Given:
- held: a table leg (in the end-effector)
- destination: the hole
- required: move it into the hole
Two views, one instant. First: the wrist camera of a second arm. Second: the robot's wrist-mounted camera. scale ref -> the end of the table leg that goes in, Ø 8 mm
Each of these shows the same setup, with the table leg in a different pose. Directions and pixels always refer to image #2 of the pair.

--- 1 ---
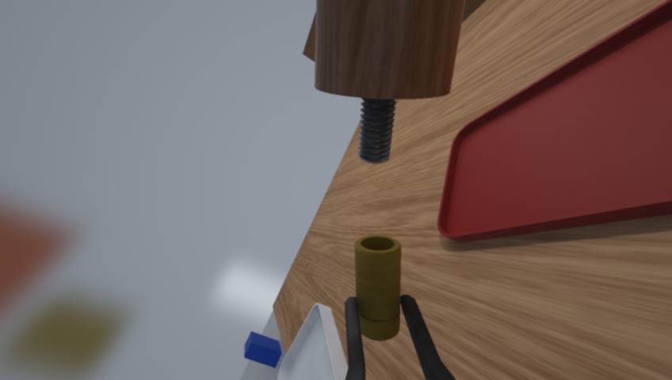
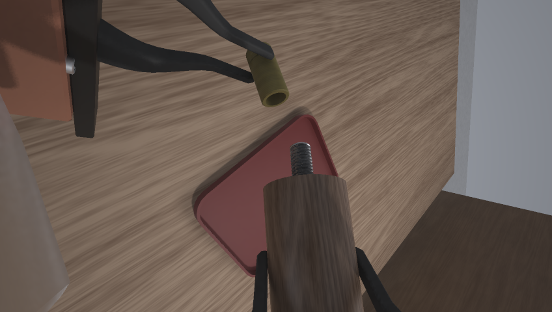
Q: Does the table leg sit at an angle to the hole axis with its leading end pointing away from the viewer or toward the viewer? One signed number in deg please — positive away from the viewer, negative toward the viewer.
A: 13

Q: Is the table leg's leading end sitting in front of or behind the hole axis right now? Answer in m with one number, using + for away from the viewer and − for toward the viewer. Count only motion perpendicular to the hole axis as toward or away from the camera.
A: 0.0023

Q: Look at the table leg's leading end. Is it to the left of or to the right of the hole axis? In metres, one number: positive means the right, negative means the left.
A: 0.0024
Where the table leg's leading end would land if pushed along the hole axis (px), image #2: [282, 99]

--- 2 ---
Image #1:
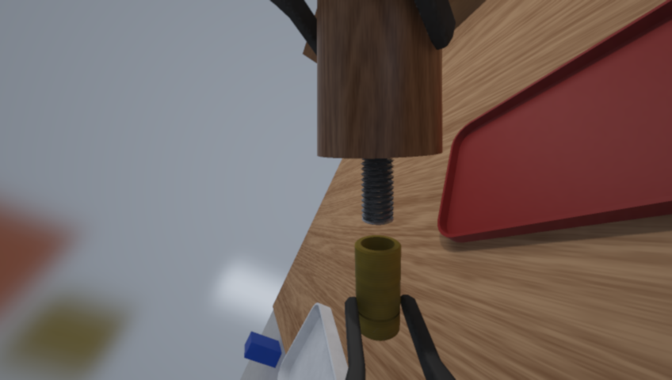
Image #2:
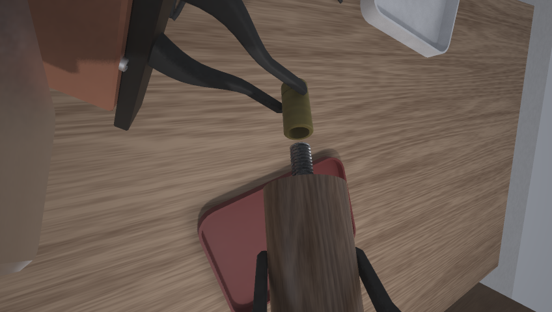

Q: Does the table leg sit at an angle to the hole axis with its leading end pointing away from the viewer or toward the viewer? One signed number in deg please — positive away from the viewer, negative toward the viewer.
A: 0

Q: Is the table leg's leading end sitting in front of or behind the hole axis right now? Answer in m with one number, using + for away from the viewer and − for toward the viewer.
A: 0.0000

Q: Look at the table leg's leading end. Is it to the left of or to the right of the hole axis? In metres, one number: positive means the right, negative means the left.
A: 0.0000
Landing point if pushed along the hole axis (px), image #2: [298, 133]

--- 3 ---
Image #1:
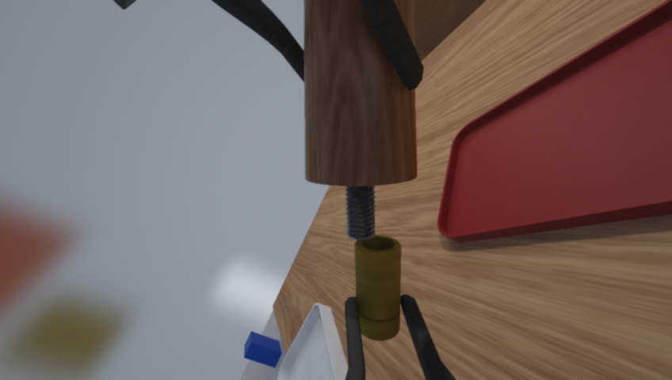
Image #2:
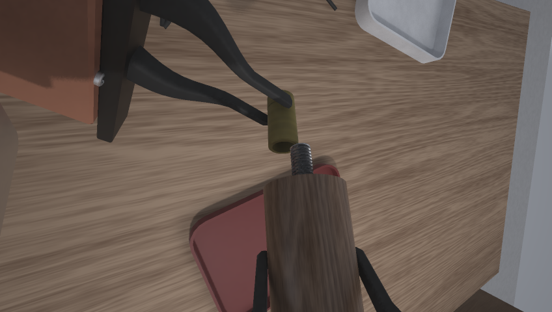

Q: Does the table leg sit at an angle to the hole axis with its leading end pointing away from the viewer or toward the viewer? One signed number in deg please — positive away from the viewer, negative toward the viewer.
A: 0

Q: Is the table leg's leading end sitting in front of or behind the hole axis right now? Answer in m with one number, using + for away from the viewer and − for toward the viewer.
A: 0.0009

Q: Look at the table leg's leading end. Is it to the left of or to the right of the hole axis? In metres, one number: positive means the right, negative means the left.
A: 0.0063
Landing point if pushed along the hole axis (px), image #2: [300, 147]

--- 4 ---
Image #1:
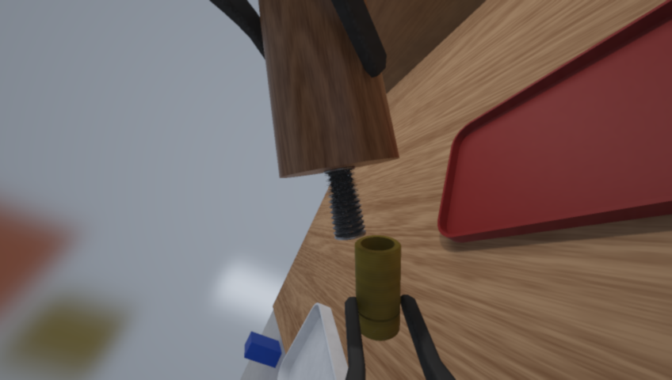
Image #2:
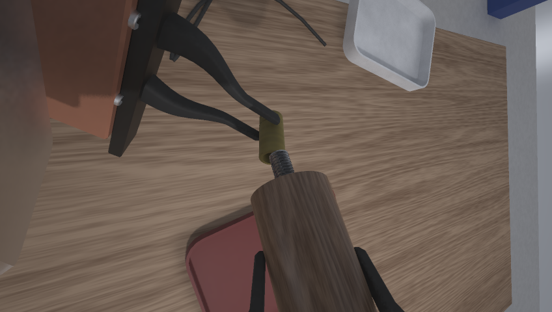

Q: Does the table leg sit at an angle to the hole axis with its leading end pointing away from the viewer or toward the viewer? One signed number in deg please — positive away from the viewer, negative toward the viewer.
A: 0

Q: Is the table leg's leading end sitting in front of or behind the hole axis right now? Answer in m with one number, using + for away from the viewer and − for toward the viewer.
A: -0.0068

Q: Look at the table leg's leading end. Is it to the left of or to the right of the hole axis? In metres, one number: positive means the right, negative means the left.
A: 0.0026
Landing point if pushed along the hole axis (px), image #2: [278, 148]

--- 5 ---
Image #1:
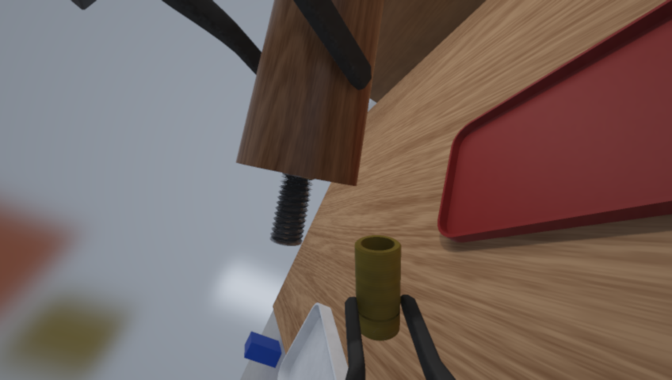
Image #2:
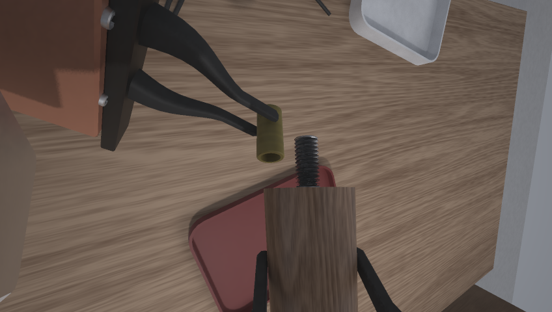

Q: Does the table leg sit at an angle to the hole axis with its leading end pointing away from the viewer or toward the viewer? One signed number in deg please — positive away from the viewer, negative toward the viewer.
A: -16

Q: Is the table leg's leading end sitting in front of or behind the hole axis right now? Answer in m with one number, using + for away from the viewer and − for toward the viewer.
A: -0.0182

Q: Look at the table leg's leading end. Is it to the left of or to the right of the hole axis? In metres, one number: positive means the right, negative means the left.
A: 0.0135
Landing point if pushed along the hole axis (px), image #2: [305, 132]
